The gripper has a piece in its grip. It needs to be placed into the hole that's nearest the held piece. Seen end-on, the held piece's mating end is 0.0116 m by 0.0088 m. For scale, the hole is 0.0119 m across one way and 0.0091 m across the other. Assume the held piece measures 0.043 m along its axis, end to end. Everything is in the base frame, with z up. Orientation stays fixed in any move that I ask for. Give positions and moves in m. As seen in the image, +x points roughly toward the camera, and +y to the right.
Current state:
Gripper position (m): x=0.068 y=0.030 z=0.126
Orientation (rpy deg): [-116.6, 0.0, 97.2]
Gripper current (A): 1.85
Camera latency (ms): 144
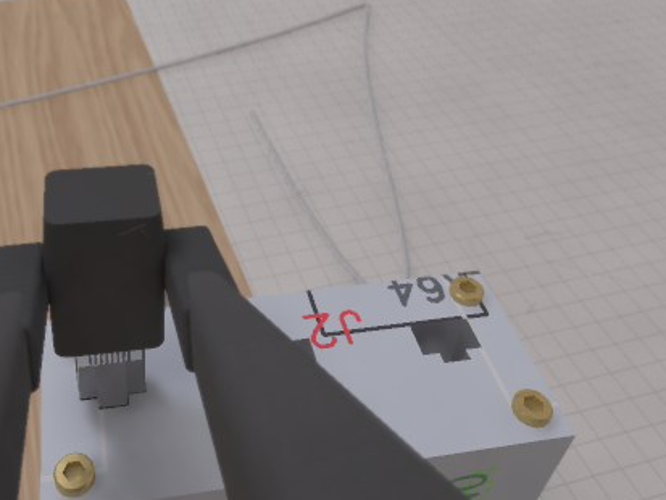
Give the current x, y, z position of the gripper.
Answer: x=0.068 y=0.030 z=0.126
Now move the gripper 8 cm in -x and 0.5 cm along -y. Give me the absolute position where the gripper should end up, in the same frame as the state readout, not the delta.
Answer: x=-0.012 y=0.025 z=0.126
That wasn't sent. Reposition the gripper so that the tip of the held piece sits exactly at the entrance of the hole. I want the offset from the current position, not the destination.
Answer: x=-0.002 y=0.000 z=-0.003
